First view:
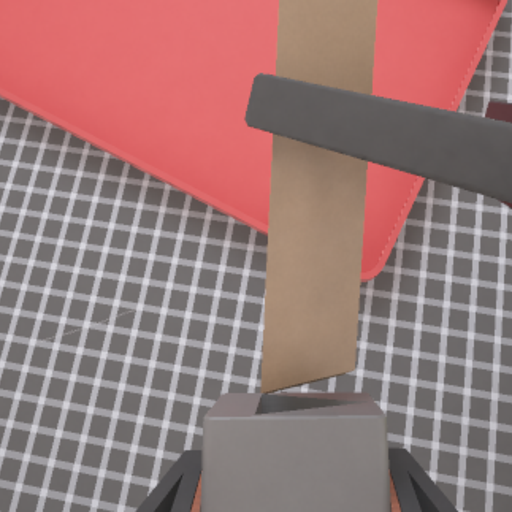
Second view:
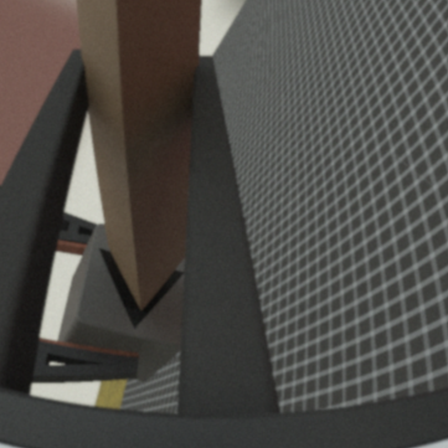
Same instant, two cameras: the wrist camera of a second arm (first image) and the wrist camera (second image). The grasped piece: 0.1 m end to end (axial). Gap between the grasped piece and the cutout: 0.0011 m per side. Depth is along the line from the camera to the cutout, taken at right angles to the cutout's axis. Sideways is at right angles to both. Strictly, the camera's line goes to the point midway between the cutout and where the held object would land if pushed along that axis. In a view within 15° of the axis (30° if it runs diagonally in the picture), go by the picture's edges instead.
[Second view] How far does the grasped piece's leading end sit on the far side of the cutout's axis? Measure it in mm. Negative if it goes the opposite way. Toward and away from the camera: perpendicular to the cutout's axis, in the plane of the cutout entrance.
0
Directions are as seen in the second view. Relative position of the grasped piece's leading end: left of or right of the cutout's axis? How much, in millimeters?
0 mm
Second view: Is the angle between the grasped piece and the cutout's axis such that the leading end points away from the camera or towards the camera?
Away
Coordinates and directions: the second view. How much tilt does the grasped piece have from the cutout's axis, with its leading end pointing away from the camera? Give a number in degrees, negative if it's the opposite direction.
+11.5
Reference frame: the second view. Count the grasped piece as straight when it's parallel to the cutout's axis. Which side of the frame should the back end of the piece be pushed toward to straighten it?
Right
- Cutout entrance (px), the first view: [295, 402]
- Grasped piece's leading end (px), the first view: [293, 372]
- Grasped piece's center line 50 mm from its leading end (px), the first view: [307, 119]
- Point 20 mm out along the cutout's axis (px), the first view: [294, 296]
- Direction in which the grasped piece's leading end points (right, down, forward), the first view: [-0.05, 0.99, 0.09]
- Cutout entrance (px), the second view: [139, 282]
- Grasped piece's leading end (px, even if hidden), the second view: [146, 271]
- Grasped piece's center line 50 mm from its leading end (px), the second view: [136, 118]
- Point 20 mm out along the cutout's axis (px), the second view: [168, 240]
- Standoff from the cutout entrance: 6 mm
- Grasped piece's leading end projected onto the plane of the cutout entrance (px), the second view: [139, 281]
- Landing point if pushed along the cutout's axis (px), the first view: [294, 403]
